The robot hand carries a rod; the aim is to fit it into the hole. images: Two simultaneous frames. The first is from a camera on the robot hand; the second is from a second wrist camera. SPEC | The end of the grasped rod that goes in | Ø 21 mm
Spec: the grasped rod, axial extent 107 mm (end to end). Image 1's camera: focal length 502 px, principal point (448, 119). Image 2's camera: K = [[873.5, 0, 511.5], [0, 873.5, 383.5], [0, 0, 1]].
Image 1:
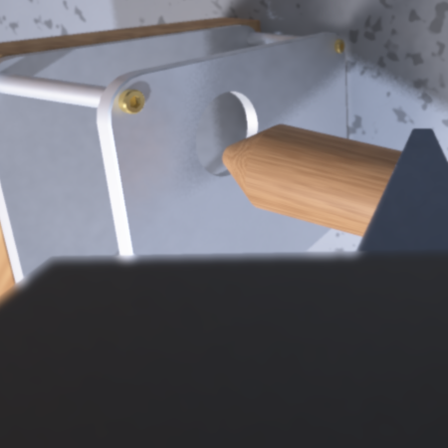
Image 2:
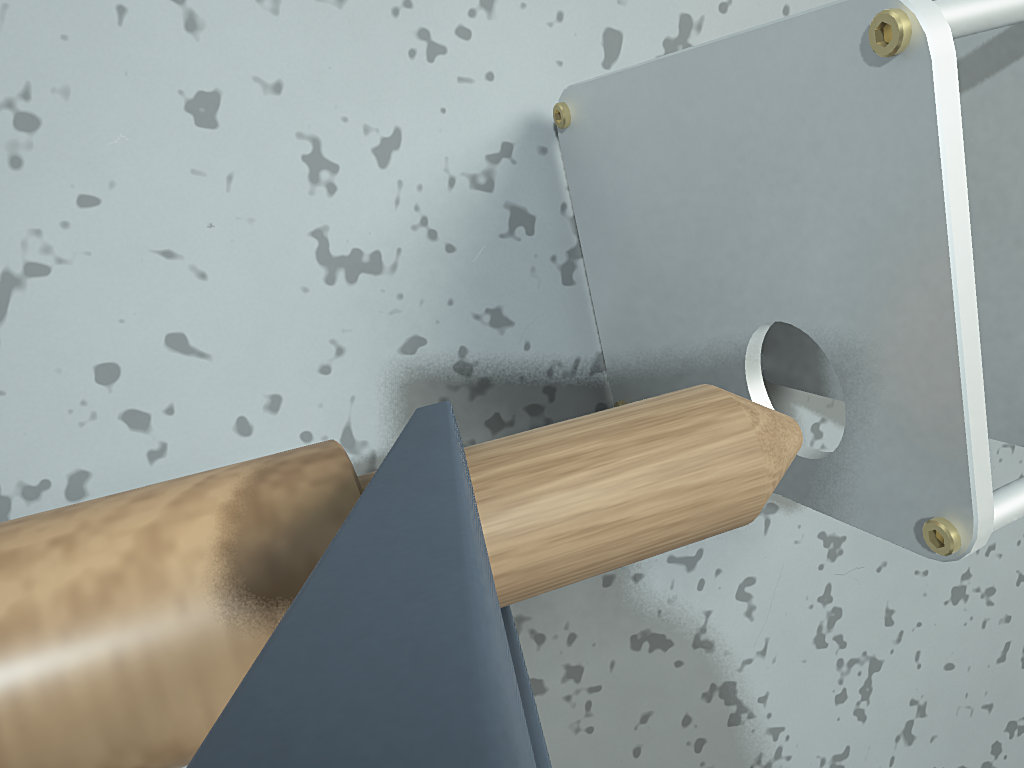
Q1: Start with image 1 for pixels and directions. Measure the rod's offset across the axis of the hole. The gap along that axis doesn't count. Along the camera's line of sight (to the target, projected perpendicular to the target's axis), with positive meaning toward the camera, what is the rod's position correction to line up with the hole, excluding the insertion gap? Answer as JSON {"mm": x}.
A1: {"mm": -12}
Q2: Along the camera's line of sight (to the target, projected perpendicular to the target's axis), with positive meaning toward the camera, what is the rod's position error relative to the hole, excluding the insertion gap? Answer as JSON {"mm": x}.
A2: {"mm": 12}
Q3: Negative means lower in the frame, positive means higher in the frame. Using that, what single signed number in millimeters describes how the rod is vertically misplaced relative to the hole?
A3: -5 mm
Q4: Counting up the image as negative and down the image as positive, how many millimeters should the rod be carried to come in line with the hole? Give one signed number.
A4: -5 mm
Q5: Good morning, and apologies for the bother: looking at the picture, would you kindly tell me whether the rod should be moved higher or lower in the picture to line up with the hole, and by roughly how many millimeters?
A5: Higher, by 5 mm
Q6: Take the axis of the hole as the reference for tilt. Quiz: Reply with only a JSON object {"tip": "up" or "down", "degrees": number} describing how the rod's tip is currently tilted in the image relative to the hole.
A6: {"tip": "up", "degrees": 4}
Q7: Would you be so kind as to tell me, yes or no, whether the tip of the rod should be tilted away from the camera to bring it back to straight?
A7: Yes
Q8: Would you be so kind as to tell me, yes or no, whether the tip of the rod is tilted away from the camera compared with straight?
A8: No
